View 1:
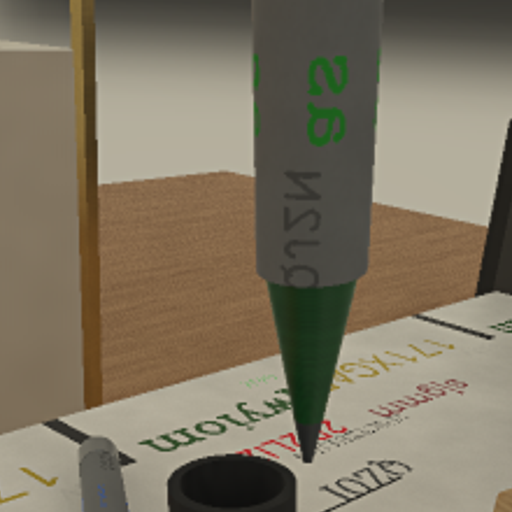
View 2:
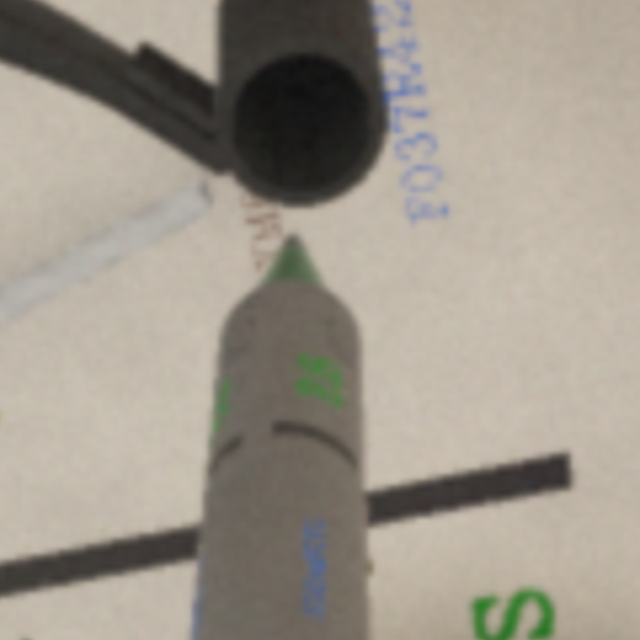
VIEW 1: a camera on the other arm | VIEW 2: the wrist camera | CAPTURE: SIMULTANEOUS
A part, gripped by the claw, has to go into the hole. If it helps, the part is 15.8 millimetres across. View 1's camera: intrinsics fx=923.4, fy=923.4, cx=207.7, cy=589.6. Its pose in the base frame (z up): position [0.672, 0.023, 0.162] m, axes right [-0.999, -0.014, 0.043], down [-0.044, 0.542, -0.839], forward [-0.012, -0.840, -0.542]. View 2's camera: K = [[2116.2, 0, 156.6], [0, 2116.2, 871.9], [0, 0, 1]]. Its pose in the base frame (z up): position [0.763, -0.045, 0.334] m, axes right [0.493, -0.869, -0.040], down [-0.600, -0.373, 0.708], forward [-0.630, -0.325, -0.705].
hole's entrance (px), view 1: (231, 482)
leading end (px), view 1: (307, 461)
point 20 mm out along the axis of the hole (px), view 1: (230, 359)
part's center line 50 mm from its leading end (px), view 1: (314, 121)
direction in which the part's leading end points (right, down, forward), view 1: [0.05, 0.79, 0.61]
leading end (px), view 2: (293, 239)
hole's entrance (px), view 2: (301, 124)
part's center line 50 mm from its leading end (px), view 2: (287, 427)
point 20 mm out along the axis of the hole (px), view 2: (306, 195)
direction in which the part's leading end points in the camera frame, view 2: [0.06, -0.62, 0.78]
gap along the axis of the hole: 0.2 mm
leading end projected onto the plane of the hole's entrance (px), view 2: (293, 238)
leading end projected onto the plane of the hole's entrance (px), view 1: (307, 462)
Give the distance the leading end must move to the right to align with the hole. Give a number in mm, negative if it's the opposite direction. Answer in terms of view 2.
1.8
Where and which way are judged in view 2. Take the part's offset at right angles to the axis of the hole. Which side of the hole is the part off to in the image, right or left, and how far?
Left, 1.8 mm
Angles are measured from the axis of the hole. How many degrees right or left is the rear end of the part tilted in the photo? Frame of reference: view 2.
2° left.
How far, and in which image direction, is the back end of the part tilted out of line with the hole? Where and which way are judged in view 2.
2° to the left
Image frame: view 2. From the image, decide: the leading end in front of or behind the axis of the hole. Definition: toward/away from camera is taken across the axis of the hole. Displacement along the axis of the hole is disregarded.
behind
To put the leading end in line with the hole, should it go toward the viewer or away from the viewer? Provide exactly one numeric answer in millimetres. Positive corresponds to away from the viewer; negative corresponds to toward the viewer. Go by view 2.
-13.9
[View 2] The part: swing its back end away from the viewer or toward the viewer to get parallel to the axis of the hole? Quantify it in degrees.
away, 3 deg
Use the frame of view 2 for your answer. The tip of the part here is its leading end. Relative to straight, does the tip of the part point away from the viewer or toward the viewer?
away
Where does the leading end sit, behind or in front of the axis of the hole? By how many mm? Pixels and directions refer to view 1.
behind, 7.2 mm
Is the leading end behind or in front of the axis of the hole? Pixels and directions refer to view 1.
behind
